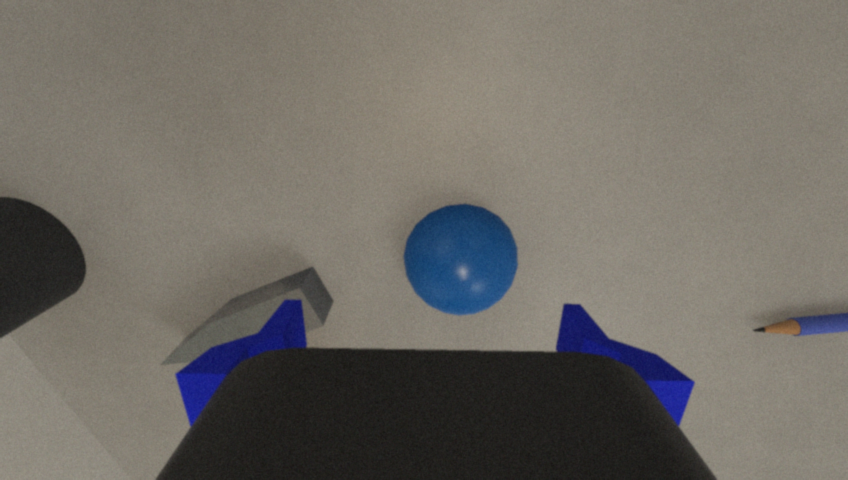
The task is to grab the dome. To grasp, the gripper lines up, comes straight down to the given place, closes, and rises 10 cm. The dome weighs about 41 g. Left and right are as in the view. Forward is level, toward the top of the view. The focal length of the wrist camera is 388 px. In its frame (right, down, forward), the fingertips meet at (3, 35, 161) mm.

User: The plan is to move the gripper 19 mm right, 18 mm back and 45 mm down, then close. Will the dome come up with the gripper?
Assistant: No.

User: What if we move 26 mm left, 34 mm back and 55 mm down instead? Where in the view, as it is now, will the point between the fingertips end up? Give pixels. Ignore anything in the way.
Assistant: (384, 317)

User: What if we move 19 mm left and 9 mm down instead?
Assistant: (388, 313)

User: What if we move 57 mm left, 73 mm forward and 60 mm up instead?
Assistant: (152, 194)

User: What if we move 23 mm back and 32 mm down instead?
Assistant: (430, 326)

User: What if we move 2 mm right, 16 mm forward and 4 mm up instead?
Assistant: (436, 296)

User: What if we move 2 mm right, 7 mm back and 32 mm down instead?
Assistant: (435, 299)

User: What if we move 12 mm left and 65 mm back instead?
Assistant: (405, 438)
